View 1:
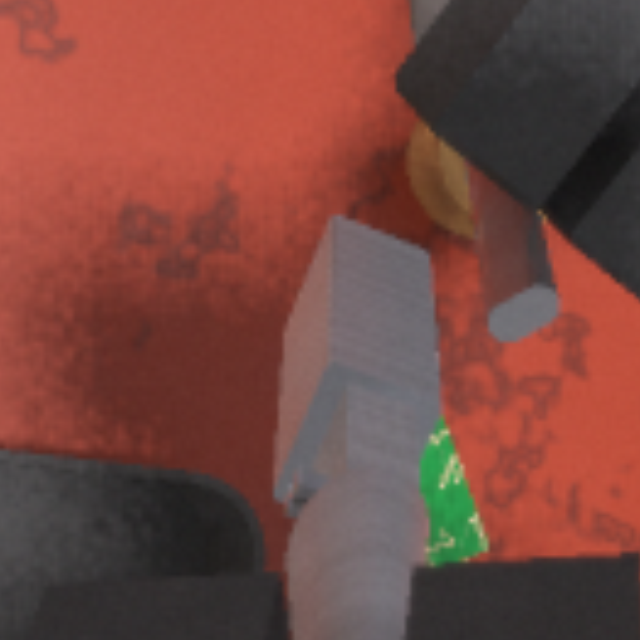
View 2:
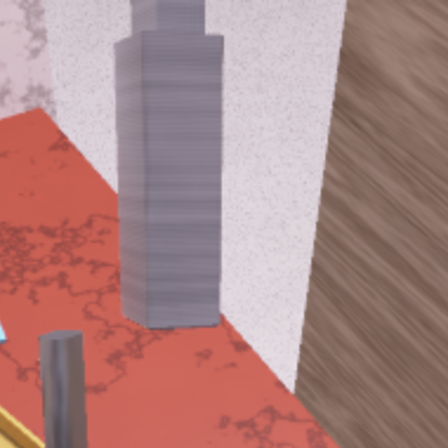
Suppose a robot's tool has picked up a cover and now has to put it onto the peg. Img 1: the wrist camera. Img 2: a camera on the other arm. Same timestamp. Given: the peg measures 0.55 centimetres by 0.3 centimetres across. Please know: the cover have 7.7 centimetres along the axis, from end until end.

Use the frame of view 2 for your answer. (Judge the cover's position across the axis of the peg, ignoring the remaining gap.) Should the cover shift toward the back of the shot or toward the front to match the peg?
Toward the front
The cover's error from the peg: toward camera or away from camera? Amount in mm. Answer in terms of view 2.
Away from camera, 5.8 mm.
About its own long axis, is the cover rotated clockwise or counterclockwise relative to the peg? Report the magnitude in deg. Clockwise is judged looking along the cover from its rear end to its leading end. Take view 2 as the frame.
Counterclockwise, 35.9 deg
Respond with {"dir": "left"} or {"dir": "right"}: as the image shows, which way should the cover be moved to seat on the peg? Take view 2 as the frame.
{"dir": "left"}
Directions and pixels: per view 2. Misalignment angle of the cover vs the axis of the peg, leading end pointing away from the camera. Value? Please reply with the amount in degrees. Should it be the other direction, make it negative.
0.0
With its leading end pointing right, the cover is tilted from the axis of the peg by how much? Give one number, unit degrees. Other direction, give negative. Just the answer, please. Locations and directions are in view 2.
0.0
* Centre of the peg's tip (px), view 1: (523, 314)
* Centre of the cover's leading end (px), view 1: (357, 293)
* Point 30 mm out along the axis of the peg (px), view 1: (560, 517)
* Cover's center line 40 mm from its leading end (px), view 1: (358, 586)
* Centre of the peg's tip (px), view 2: (60, 334)
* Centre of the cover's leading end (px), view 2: (169, 321)
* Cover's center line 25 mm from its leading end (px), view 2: (166, 30)
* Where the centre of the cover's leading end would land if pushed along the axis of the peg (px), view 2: (169, 323)
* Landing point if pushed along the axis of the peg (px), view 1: (357, 292)
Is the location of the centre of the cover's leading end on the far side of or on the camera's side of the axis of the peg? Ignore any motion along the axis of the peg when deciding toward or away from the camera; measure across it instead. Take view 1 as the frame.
Camera's side
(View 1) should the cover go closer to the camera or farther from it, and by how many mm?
farther from the camera, 2.5 mm
